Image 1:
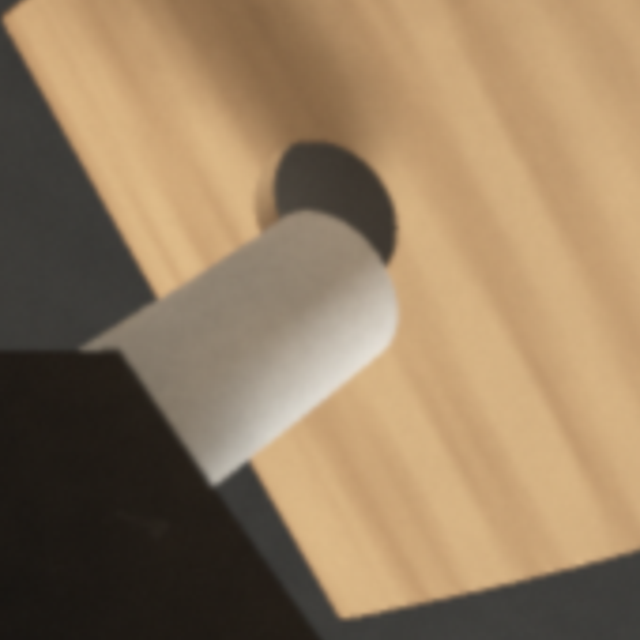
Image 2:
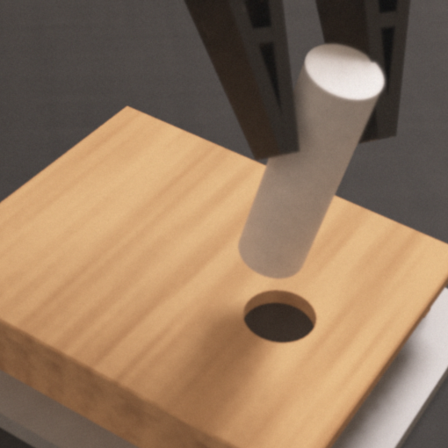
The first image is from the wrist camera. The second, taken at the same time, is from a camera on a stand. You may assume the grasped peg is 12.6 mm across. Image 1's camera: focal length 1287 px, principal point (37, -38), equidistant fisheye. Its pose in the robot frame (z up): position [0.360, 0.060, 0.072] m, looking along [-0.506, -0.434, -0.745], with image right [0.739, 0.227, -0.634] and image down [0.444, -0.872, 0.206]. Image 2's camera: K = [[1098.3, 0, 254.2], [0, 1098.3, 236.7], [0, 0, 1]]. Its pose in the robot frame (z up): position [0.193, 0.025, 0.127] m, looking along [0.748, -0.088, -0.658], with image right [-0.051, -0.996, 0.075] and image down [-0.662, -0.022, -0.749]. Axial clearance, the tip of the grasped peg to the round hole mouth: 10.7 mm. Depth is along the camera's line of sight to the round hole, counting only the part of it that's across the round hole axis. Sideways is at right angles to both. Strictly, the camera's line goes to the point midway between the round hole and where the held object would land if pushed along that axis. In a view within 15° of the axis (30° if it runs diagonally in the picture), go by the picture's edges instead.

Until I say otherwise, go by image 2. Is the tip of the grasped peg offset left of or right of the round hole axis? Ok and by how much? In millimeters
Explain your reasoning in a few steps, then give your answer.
Tip at (271, 251), round hole at (279, 315)
Gap along the axis ≈ 10.7 mm
Pushed straight in, it lands at (266, 293)
Its miss has a component of 15.5 px left
Scale that way ≈ 5.38 px/mm
Offset = 15.5 / 5.38 = 2.9 mm
Answer: Left, 2.9 mm
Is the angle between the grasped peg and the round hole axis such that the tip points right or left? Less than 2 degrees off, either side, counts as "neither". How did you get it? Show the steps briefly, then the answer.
Tip at (271, 251)
30 mm back along its center line: (319, 133)
If it were straight, that would be at (287, 115)
The difference has a component of 34.0 px right
At about 6.15 px/mm, that's 34.0 / 6.15 = 5.5 mm
Its tail end leans asin(5.5 / 30) = 11° that way, so its tip points left
Answer: Left
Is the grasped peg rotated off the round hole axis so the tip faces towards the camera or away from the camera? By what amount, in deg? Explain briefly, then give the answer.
If it were straight, the grasped peg would be seen about 48° from end-on
It's seen about 43° from end-on
Its tail end leans 48 - 43 = 5° towards the camera, so its tip points away from the camera
Answer: Away, 5 degrees
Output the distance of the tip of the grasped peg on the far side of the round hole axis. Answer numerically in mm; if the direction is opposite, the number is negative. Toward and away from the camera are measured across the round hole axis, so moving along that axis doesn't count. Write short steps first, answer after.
Image 2: tip at (271, 251), round hole at (279, 315)
Image 1: tip at (329, 287), round hole at (324, 217)
Let g be the gap along the axis, d the offset away from image 2's camera, and s the offset to the right in image 2
s ≈ -2.9 mm
In image 2 it looks 11.3 mm out along the axis: 0.71 g + 0.71 d + 0.01 s = 11.3
In image 1 it looks 4.4 mm across the axis (down is positive): 0.96 d + 0.26 s = 4.4
Solving: g = 10.6 mm, d = 5.4 mm
Answer: 5.4
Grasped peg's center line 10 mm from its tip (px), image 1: (241, 351)
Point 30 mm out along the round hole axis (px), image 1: (109, 379)
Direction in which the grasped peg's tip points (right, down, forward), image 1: [0.75, -0.29, 0.59]
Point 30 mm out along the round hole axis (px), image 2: (295, 189)
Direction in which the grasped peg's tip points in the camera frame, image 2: [-0.25, 0.65, 0.72]
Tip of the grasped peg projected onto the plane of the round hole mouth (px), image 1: (389, 233)
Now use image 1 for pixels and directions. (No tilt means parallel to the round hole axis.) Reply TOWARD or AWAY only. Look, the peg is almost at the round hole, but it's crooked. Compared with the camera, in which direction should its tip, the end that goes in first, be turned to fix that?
AWAY
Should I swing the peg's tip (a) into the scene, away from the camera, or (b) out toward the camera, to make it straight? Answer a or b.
a
